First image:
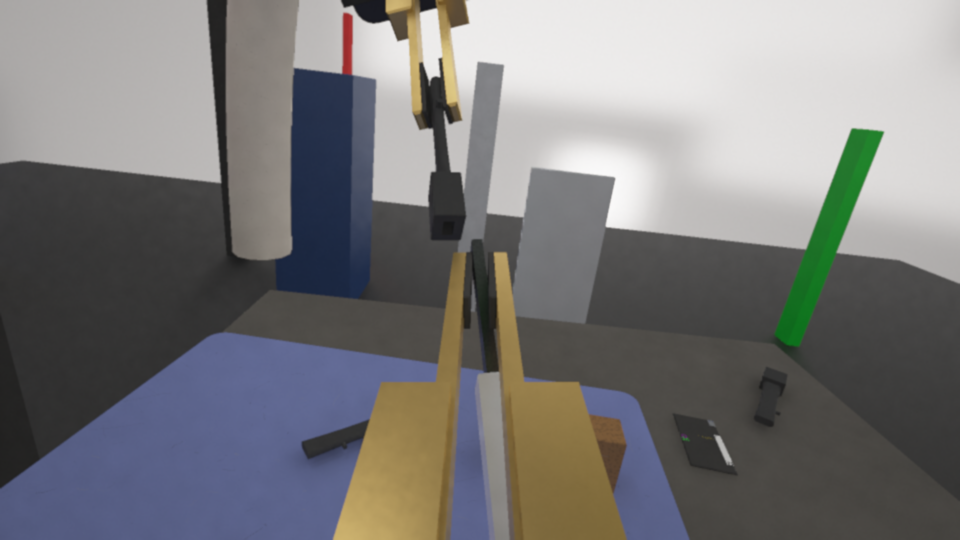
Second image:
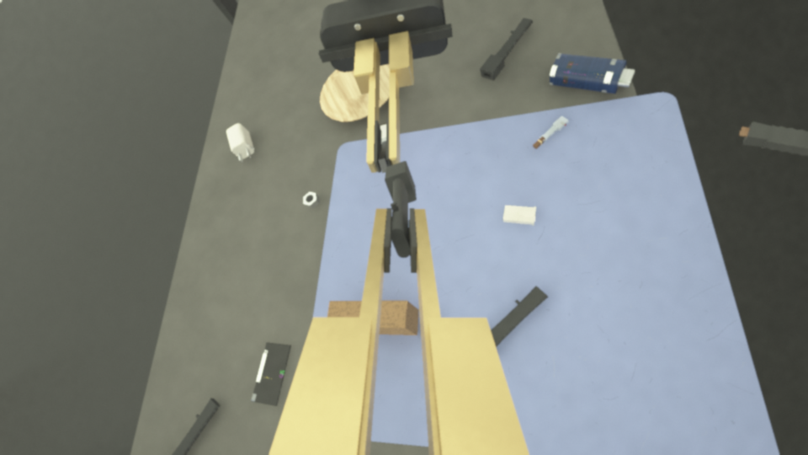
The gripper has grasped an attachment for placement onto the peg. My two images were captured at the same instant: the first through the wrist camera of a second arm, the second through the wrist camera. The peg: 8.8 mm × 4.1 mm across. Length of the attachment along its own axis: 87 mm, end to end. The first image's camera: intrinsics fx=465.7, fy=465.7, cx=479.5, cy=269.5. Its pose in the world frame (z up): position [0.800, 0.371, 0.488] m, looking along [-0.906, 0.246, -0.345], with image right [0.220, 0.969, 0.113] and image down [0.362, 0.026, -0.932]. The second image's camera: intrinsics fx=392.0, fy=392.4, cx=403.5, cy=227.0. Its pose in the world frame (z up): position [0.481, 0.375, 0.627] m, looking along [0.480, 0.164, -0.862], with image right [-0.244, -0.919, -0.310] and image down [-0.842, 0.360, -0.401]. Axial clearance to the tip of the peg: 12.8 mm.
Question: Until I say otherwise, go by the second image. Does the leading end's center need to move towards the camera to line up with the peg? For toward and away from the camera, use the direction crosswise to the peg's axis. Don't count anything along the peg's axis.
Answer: yes

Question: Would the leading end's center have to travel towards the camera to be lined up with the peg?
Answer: yes

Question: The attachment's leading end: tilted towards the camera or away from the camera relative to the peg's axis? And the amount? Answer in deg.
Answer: 0°

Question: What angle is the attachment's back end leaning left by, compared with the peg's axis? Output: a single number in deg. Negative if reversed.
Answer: 0

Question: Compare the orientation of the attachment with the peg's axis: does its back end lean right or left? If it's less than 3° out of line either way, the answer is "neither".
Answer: neither

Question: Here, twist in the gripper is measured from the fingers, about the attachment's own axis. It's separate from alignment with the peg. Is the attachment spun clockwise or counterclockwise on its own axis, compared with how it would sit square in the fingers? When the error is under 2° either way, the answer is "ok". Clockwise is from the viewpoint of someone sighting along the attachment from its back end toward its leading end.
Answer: counterclockwise

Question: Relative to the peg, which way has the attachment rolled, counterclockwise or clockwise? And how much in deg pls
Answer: counterclockwise, 5°

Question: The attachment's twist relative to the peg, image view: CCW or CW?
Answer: CCW
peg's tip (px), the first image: (476, 245)
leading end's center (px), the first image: (448, 228)
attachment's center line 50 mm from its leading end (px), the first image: (440, 140)
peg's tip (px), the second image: (383, 165)
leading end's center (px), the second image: (400, 177)
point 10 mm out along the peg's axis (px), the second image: (382, 170)
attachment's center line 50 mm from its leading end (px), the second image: (400, 208)
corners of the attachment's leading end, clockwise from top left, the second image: (385, 167), (405, 160), (415, 186), (395, 193)
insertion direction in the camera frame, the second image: [0.00, -0.42, 0.91]
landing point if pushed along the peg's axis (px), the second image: (400, 171)
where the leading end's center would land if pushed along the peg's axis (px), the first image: (450, 255)
